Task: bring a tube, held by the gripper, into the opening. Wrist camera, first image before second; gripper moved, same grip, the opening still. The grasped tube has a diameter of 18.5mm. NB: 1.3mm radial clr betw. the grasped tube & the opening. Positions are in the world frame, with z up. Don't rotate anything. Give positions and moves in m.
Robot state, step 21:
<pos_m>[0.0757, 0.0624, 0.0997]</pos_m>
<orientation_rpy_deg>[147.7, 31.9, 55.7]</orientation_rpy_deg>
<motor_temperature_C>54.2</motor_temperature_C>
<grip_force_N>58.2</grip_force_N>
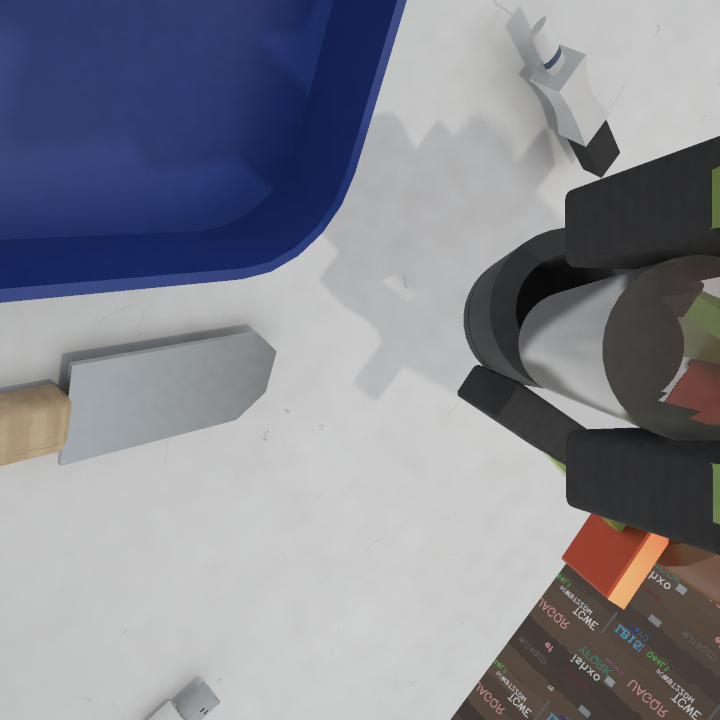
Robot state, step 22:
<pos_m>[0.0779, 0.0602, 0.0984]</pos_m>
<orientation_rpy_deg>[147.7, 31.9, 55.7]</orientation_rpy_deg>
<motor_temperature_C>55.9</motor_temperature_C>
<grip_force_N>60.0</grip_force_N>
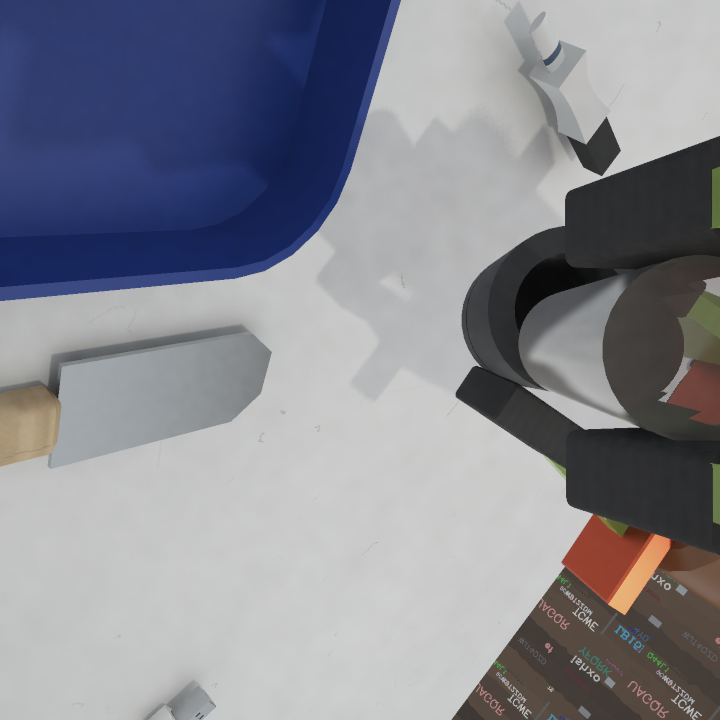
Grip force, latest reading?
60.0 N
